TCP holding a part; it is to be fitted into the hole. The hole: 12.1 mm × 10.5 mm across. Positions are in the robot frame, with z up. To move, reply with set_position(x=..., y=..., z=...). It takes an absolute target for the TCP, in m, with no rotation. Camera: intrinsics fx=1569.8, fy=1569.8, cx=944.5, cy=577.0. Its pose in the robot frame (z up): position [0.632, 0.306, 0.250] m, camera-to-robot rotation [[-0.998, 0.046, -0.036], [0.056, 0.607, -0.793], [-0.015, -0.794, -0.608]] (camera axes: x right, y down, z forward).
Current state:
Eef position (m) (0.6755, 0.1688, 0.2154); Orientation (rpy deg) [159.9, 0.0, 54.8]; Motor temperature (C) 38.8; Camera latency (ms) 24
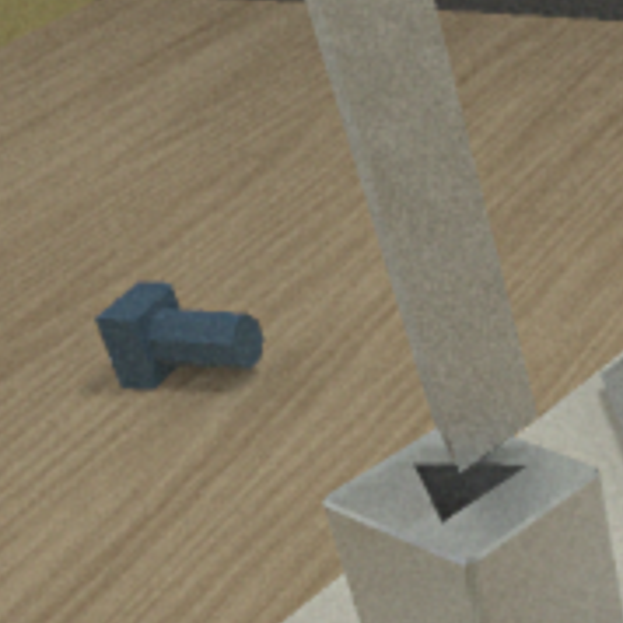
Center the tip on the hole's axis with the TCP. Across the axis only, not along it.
set_position(x=0.6766, y=0.1738, z=0.2154)
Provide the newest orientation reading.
[159.9, 0.0, 54.8]
